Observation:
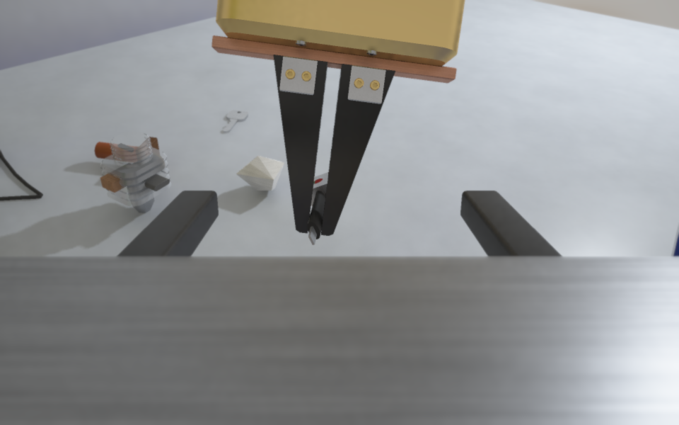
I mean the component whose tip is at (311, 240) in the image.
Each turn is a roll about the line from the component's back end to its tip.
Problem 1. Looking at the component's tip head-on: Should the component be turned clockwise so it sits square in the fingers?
yes
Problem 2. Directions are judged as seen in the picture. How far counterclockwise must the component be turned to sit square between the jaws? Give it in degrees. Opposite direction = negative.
-30
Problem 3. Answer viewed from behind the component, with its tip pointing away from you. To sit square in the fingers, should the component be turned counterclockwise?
yes
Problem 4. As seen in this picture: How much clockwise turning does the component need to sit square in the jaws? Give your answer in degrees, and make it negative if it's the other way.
30
